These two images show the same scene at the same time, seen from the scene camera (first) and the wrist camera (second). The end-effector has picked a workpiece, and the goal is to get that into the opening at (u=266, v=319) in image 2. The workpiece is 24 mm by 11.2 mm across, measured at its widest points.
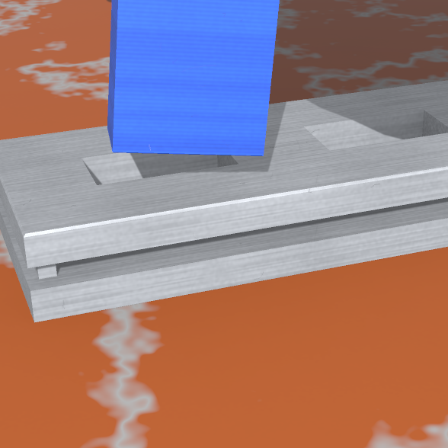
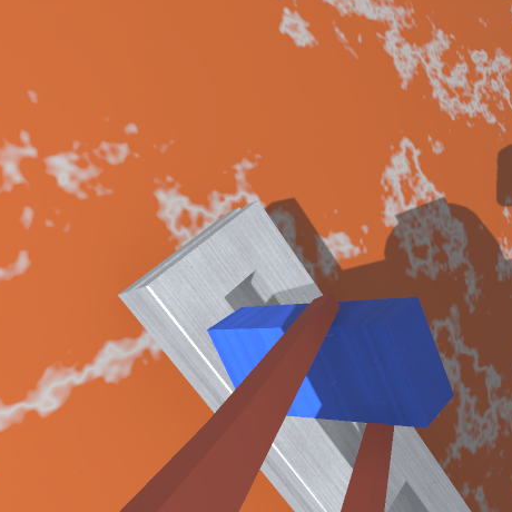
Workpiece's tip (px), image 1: (184, 142)
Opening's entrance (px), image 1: (159, 161)
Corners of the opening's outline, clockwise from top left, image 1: (81, 158), (216, 139), (238, 164), (96, 185)
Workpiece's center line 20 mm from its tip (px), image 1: (192, 19)
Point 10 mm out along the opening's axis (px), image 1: (156, 108)
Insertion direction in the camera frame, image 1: [0.00, 0.87, 0.49]
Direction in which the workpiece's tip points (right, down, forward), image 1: [-0.10, 0.89, 0.45]
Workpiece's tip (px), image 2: (243, 359)
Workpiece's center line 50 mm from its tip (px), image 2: (392, 361)
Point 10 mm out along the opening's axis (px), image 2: (287, 314)
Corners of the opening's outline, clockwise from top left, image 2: (224, 297), (255, 269), (304, 338), (277, 368)
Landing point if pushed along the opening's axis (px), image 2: (220, 362)
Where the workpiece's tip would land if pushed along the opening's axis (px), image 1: (187, 201)
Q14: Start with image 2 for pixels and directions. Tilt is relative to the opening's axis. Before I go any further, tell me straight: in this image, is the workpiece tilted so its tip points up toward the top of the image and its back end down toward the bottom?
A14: Yes
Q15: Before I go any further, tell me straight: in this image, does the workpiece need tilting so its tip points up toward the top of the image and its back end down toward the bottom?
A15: No
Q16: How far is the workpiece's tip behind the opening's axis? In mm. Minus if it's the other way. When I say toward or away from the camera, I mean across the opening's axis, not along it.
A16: -16
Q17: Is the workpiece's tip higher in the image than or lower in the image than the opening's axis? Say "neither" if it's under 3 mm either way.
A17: Lower
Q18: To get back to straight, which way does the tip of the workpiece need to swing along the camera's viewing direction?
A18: Away from the camera
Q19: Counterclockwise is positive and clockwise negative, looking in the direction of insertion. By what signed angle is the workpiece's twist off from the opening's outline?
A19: -8.9°
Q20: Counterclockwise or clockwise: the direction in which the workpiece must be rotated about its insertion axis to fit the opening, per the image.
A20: counterclockwise
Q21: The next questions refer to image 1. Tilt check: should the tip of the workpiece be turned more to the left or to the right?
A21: right
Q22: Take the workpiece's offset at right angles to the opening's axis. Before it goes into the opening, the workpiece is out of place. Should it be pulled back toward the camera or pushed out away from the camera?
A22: Pushed out
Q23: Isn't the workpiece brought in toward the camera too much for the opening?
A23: Yes
